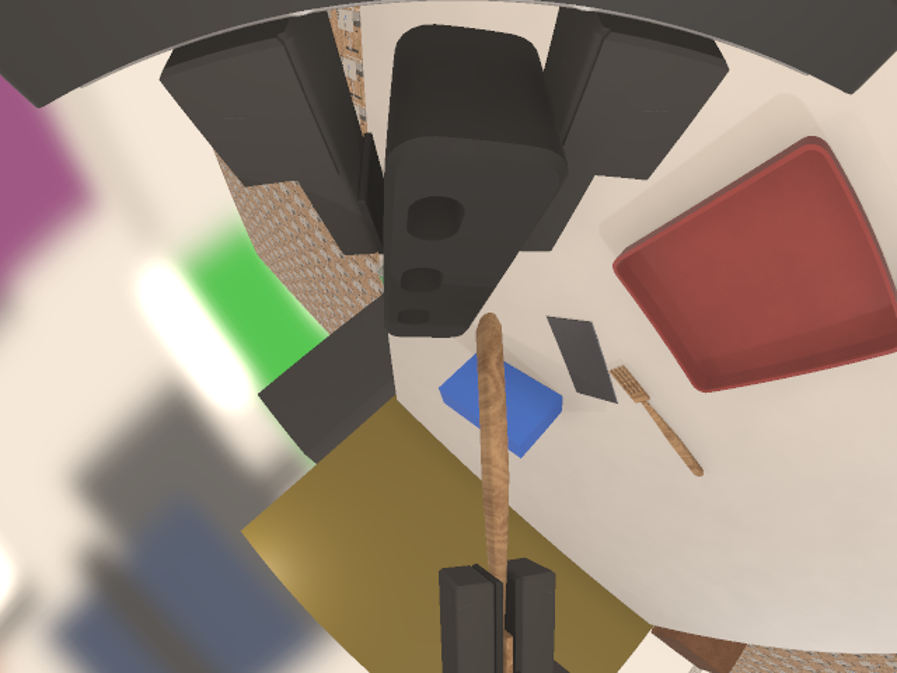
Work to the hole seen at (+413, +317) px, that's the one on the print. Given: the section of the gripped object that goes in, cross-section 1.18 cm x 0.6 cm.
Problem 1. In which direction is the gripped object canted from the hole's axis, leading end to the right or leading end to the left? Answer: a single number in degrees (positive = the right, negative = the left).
0.0
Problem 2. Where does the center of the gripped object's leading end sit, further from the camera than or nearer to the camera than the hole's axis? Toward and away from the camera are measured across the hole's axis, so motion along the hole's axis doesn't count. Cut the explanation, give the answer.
nearer
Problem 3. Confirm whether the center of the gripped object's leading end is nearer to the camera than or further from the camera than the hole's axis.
nearer
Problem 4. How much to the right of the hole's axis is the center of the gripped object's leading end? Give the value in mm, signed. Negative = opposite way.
24
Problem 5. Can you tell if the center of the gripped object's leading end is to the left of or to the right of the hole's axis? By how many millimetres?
right, 24 mm
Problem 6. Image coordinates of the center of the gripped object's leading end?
(487, 316)
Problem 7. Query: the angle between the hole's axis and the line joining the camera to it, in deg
71.7°
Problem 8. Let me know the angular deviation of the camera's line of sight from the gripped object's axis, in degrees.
71.9°
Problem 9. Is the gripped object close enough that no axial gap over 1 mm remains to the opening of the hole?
no
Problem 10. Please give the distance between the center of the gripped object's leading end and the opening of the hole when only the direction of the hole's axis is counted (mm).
3 mm
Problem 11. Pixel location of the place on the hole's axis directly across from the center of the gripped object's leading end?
(413, 325)
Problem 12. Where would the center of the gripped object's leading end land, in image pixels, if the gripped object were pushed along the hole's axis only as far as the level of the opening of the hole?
(487, 307)
